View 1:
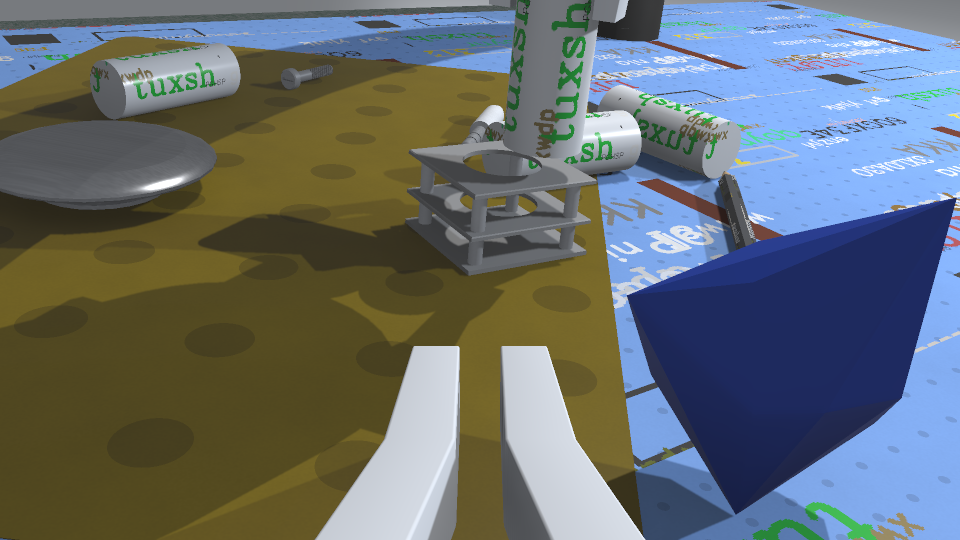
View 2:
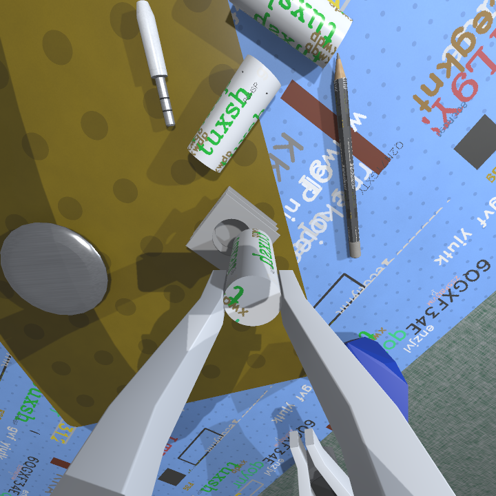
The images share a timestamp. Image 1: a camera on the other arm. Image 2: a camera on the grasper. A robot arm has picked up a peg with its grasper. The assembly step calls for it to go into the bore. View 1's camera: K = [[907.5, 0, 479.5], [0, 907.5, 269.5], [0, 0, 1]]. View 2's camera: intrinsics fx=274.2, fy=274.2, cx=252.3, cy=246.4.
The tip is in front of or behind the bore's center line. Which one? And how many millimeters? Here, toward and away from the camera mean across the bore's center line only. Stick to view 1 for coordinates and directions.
7.3 mm in front
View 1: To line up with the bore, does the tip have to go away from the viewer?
yes
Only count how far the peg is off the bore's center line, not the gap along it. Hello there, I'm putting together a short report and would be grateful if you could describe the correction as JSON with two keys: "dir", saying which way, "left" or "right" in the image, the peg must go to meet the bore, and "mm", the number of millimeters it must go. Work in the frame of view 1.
{"dir": "left", "mm": 13.3}
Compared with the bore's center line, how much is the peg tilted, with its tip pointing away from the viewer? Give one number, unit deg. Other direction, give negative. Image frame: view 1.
0
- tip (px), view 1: (541, 145)
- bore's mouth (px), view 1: (502, 162)
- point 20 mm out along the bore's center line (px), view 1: (507, 108)
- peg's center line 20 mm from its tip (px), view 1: (548, 88)
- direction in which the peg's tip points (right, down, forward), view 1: [-0.08, 0.90, 0.43]
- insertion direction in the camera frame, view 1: [-0.08, 0.90, 0.43]
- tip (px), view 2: (252, 247)
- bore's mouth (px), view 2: (232, 238)
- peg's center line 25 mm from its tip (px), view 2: (252, 262)
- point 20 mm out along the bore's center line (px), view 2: (230, 248)
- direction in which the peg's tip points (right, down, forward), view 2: [0.00, -0.37, 0.93]
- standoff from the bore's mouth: 10.0 mm
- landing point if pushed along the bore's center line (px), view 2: (252, 242)
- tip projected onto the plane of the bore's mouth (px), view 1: (538, 172)
